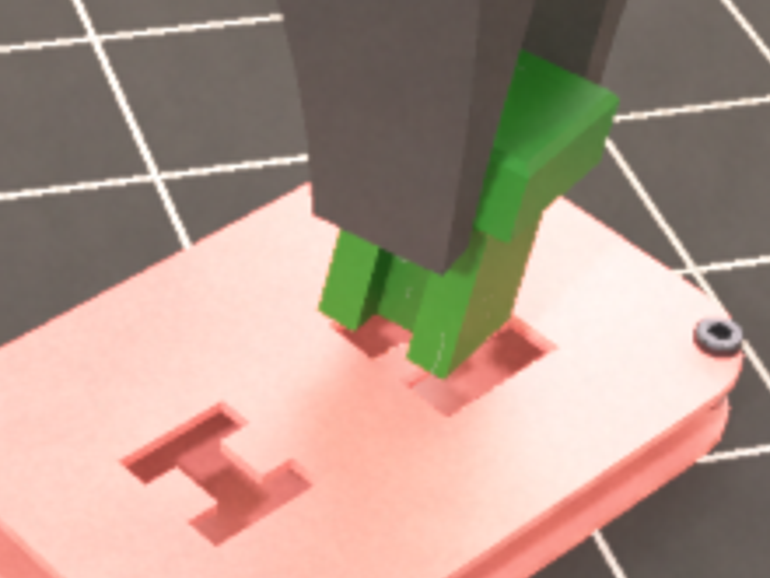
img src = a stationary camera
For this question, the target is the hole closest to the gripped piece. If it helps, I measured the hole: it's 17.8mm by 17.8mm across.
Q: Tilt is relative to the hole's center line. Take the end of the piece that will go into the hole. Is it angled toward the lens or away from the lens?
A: Toward the lens

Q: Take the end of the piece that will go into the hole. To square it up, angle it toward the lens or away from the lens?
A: Away from the lens

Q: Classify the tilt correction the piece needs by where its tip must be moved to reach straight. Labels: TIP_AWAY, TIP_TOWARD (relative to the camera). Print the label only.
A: TIP_AWAY

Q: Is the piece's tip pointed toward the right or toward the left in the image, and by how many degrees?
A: Toward the left, 6°

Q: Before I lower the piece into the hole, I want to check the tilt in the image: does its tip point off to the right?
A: No

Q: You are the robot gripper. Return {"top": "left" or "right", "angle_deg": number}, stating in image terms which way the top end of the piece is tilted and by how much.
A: {"top": "right", "angle_deg": 6}

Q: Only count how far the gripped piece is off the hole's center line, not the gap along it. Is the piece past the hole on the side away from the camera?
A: No

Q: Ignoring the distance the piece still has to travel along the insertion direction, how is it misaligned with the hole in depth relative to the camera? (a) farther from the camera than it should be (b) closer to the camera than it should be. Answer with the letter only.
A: b

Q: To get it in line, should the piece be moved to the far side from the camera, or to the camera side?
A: To the far side from the camera, 3.7 mm.

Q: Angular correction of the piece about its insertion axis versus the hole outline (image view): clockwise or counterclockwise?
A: clockwise

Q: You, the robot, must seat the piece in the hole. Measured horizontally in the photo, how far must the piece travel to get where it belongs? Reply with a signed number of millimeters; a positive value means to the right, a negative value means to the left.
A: +3.7 mm

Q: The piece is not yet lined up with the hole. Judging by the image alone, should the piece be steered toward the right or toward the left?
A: Toward the right
